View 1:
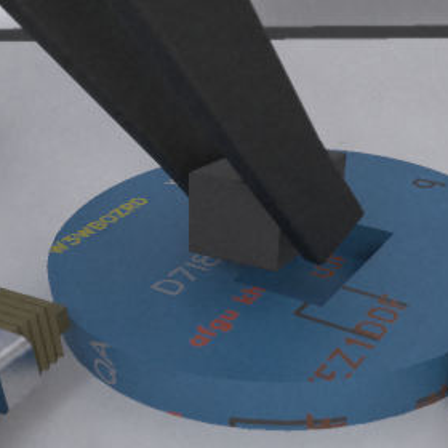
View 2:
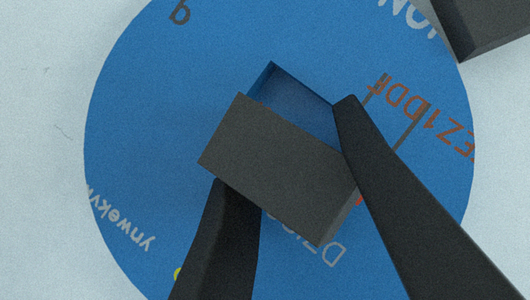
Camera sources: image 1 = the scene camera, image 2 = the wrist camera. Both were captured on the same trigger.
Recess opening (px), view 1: [317, 255]
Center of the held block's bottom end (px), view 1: [269, 237]
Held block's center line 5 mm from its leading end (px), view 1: [270, 220]
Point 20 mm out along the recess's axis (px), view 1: [318, 189]
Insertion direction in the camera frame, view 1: [0.01, 0.83, 0.56]
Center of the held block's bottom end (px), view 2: [295, 169]
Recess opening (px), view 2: [299, 130]
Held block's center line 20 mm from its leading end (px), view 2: [276, 165]
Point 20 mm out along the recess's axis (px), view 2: [291, 125]
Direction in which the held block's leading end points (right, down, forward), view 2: [0.33, 0.10, 0.94]
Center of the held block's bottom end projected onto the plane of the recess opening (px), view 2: [297, 169]
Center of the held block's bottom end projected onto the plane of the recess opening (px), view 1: [270, 257]
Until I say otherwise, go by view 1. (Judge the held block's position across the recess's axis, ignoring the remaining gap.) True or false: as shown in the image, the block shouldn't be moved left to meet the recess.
True
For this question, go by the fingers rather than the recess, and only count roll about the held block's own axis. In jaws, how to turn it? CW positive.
+30°
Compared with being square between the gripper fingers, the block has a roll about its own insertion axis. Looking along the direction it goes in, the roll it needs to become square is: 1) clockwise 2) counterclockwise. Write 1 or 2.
1
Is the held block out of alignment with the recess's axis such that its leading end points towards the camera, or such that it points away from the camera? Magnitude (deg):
Towards, 8°
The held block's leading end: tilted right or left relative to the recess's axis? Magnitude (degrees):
Left, 4°
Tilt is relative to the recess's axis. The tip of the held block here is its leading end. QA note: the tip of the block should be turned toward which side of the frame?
Right
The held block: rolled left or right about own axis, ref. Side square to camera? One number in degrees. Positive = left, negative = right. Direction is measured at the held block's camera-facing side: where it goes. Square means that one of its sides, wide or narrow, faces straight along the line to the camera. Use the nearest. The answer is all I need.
25
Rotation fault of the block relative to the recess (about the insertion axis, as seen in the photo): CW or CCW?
CCW
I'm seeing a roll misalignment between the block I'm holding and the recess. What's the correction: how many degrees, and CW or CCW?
6° CW
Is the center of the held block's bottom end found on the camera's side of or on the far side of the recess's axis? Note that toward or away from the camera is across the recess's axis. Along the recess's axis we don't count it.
Camera's side
